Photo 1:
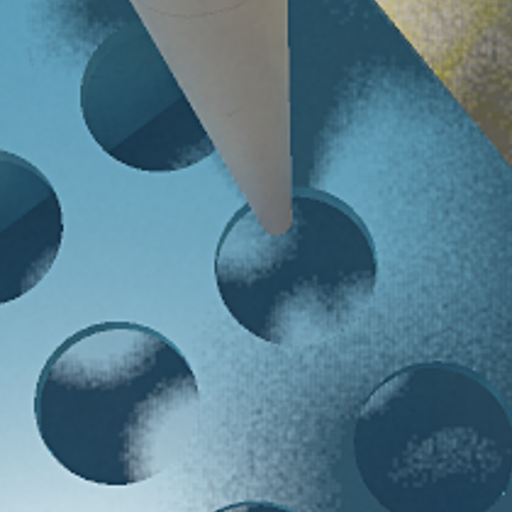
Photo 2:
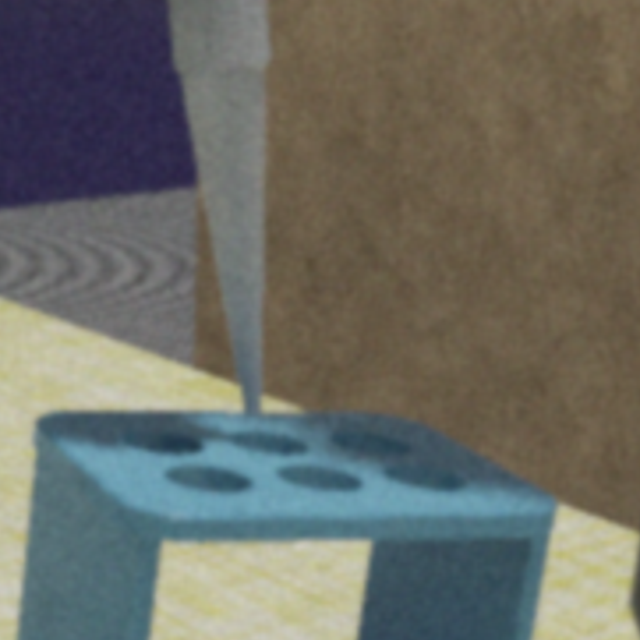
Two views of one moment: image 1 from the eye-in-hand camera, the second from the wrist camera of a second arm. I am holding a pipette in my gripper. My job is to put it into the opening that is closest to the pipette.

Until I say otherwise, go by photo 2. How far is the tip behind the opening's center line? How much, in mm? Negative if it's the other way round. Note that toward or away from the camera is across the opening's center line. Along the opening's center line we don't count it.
-1
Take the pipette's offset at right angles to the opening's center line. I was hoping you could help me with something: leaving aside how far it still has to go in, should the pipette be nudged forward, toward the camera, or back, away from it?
back
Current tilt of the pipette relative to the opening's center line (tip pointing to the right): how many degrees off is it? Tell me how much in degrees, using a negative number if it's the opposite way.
11.8
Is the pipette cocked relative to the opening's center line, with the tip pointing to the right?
Yes
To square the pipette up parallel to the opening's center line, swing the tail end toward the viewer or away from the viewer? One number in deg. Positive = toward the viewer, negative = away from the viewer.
-4.0
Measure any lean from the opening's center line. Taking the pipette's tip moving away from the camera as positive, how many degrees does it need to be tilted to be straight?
-4.0°
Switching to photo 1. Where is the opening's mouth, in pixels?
(296, 265)
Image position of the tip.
(276, 220)
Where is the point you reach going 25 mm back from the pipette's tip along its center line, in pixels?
(232, 63)
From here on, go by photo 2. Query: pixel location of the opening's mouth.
(268, 443)
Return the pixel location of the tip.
(252, 414)
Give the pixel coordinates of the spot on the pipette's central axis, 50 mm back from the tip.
(222, 62)
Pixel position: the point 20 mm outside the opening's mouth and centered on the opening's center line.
(286, 307)
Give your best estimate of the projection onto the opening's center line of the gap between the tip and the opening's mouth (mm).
4 mm
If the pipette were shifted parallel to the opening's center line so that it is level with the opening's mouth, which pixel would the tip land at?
(249, 442)
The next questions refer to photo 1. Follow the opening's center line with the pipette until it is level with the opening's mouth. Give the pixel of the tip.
(276, 232)
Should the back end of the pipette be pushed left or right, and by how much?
Right, 6.0°
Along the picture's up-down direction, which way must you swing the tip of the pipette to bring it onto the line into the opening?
Upward
